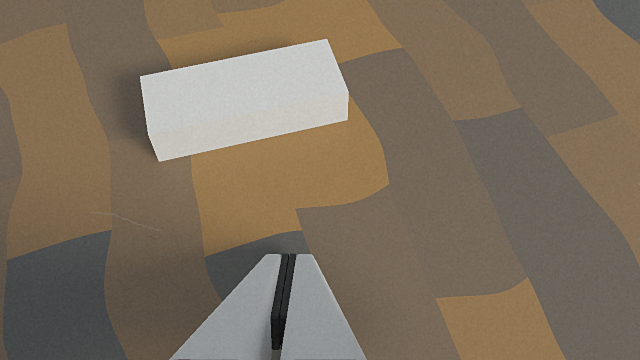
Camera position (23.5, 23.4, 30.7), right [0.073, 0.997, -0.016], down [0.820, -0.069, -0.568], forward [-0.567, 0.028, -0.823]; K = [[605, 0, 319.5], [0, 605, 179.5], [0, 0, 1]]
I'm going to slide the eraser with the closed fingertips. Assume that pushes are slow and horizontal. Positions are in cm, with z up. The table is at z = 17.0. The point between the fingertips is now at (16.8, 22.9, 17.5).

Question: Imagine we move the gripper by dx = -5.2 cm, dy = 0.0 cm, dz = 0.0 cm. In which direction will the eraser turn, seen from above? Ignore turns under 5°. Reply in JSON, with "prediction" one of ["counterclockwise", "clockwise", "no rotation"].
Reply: {"prediction": "counterclockwise"}

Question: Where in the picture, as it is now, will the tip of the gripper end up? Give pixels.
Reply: (280, 105)

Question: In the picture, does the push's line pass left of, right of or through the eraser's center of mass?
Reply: Right of it

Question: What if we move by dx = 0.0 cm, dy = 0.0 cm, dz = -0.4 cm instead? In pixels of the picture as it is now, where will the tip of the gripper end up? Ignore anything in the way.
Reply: (290, 275)

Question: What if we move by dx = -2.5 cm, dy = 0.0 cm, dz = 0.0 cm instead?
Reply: (285, 182)

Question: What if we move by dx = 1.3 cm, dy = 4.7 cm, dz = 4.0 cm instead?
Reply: (542, 211)
